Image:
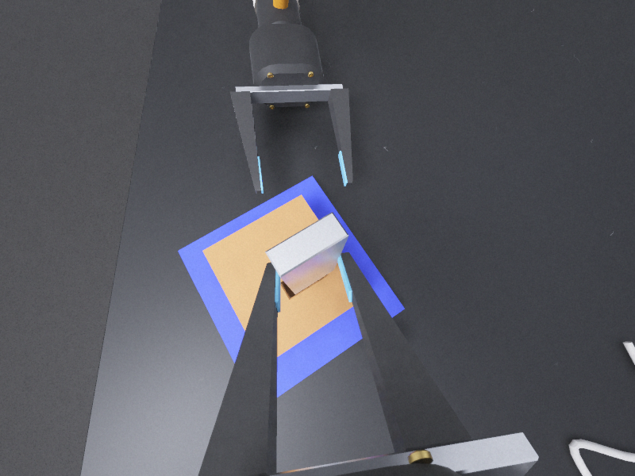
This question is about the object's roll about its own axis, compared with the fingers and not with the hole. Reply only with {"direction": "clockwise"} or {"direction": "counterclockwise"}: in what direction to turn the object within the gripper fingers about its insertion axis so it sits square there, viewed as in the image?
{"direction": "clockwise"}
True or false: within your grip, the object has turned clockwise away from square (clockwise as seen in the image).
False
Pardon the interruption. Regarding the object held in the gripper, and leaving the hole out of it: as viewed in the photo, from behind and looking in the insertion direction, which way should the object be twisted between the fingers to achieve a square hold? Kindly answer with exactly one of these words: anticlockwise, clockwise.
clockwise
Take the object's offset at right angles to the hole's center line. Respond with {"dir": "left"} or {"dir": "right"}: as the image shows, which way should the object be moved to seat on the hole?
{"dir": "left"}
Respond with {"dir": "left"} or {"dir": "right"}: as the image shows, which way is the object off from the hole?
{"dir": "right"}
